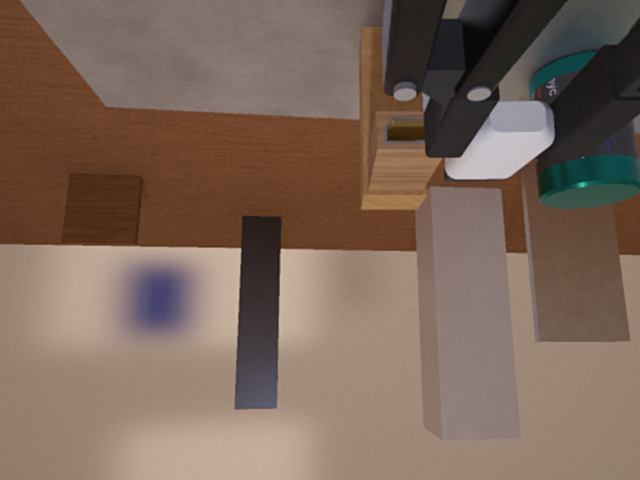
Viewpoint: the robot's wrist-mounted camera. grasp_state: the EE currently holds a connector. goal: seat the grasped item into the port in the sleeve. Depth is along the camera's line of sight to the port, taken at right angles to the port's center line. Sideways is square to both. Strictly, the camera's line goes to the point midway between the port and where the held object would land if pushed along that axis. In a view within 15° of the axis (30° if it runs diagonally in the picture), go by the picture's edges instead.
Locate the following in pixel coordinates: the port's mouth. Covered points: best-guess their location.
(411,130)

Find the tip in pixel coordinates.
(468,171)

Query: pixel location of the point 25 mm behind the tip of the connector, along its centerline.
(488,149)

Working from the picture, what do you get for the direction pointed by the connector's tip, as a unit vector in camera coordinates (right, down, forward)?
[0.05, 0.12, 0.99]

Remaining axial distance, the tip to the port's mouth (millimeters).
3 mm

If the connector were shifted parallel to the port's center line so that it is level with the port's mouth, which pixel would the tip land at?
(466,174)

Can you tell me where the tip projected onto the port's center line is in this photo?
(412,126)

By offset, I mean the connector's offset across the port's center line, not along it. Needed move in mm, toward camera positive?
-5 mm

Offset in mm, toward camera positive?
5 mm

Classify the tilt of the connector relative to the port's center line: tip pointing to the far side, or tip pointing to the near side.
far side

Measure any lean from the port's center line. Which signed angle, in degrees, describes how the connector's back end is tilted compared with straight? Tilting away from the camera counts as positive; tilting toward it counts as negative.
-5.2°

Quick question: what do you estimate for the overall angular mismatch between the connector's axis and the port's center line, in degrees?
5.2
